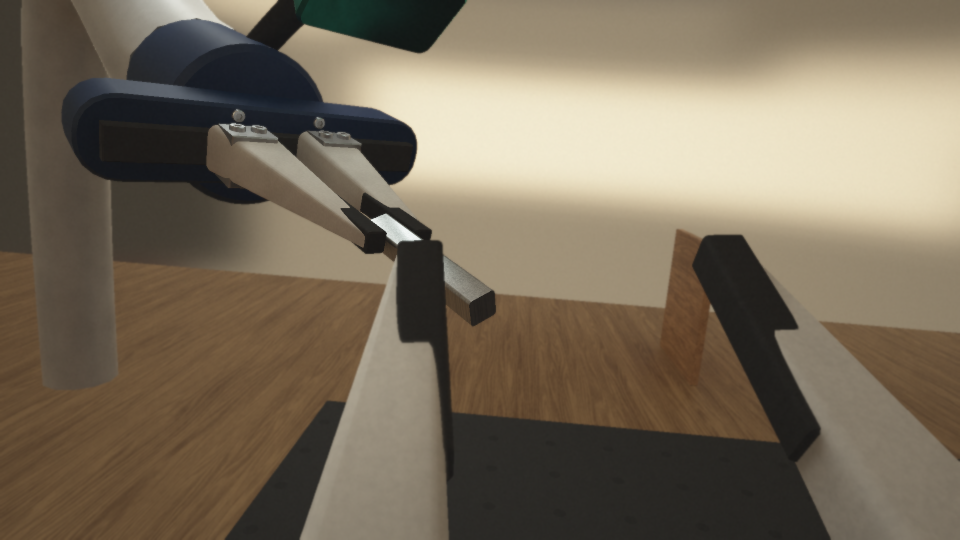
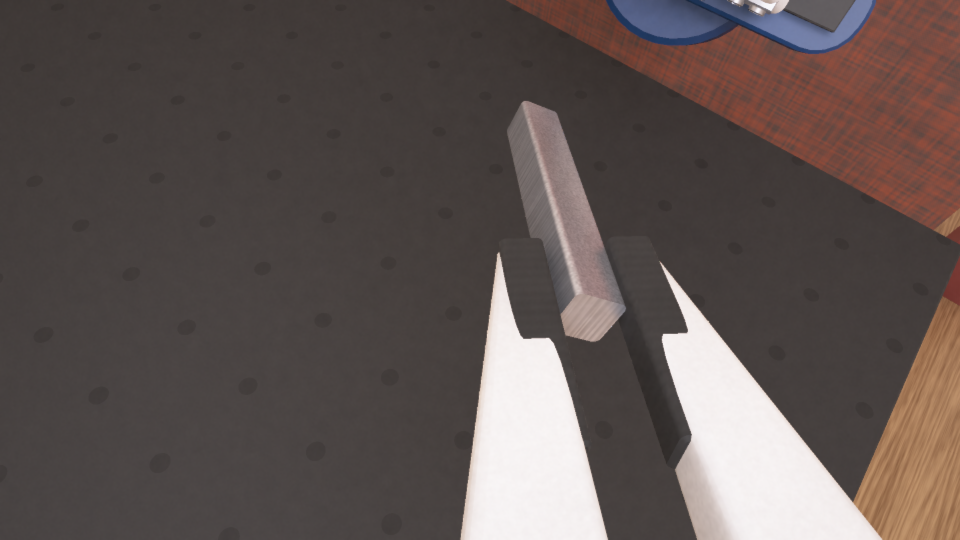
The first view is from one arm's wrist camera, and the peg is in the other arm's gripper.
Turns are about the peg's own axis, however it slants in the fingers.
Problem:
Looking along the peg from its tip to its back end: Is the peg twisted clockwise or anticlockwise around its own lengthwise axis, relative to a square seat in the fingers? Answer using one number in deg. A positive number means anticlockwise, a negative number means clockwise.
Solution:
22.0
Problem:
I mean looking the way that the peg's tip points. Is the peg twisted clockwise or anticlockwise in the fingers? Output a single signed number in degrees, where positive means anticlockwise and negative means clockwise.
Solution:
-22.0
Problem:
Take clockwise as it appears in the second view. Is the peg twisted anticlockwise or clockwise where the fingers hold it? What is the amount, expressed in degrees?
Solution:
clockwise, 22.0°
